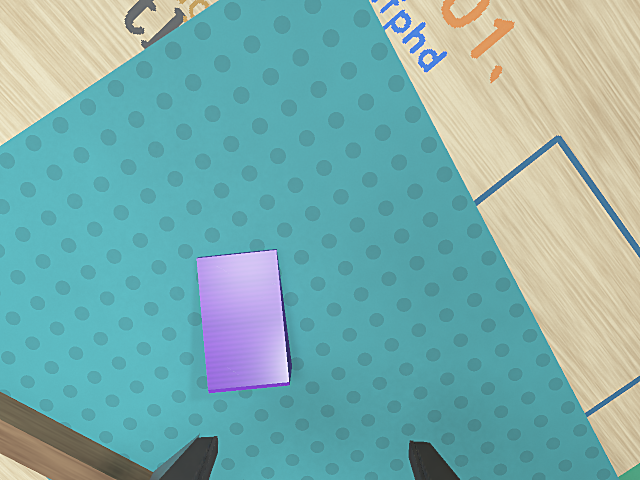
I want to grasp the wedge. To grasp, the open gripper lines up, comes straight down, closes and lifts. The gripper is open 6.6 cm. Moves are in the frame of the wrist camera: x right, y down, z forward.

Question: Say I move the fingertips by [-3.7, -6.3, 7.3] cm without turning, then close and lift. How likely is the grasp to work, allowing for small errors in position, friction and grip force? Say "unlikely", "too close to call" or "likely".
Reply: unlikely

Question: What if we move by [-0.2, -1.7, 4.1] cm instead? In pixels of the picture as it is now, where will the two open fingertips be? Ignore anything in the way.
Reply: [236, 361] and [385, 364]

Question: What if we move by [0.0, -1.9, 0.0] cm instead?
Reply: [218, 388] and [408, 393]

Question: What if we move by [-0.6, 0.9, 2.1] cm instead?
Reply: [215, 441] and [382, 445]

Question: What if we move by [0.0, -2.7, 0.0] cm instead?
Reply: [218, 367] and [408, 371]

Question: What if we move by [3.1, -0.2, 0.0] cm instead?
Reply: [306, 437] and [497, 441]
